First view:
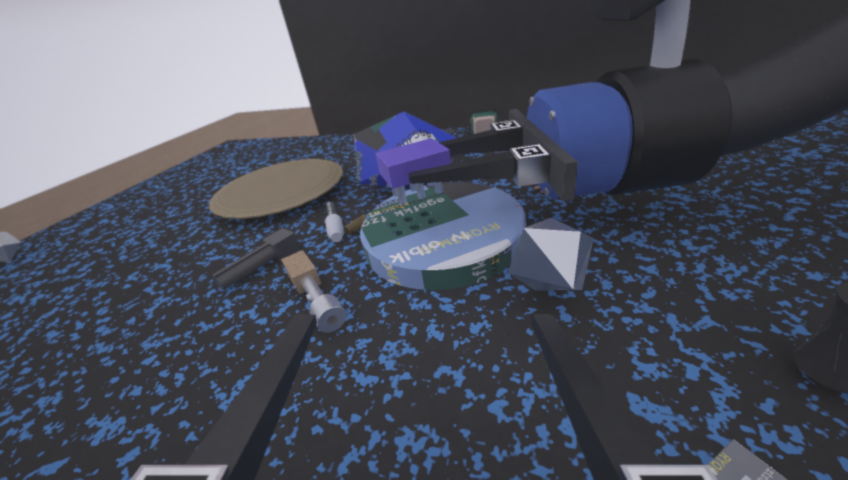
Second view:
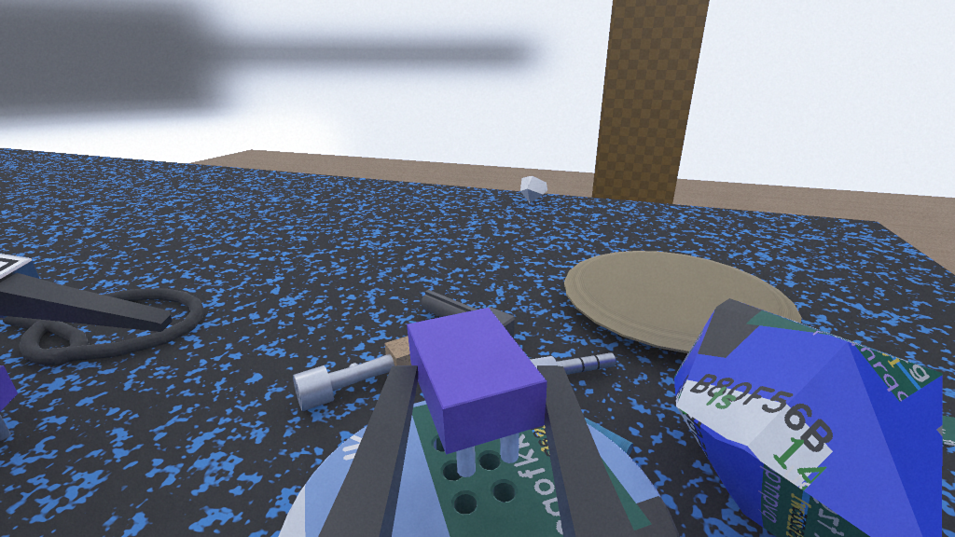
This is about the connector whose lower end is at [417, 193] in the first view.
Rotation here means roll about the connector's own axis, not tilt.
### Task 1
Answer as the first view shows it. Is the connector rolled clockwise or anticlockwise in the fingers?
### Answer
Anticlockwise
